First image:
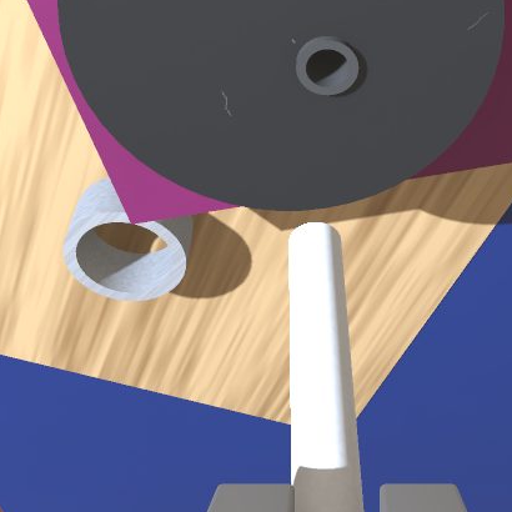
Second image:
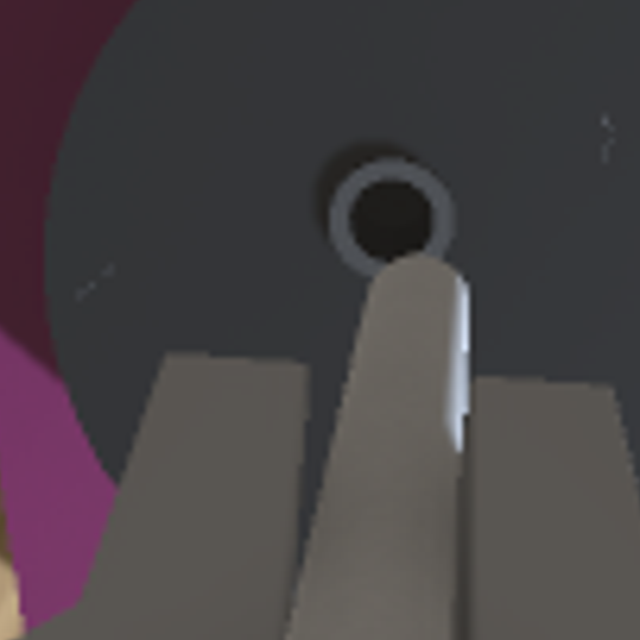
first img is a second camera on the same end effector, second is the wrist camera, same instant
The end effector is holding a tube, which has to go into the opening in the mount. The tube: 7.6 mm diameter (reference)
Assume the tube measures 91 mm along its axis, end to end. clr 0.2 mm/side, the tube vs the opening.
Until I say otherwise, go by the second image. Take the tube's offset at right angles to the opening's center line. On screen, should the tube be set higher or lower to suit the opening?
lower

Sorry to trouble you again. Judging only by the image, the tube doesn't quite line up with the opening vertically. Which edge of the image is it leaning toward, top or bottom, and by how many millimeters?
Top, 2.6 mm

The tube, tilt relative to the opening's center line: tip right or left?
Right

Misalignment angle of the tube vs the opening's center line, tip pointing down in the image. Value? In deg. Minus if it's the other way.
+0.1

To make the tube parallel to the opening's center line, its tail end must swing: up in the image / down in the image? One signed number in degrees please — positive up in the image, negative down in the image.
-0.1
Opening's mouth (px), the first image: (327, 68)
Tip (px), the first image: (315, 241)
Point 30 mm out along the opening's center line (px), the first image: (328, 166)
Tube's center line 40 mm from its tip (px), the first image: (326, 491)
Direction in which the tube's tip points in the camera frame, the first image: [-0.05, -0.63, 0.78]
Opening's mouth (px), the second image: (391, 220)
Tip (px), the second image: (418, 304)
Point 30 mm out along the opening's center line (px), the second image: (388, 294)
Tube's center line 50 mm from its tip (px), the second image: (387, 519)
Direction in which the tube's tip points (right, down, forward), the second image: [0.02, -0.20, 0.98]
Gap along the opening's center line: 44.4 mm
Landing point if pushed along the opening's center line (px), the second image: (416, 193)
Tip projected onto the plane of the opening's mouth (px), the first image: (316, 81)

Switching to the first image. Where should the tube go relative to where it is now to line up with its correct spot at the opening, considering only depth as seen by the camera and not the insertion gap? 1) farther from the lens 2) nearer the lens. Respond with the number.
2
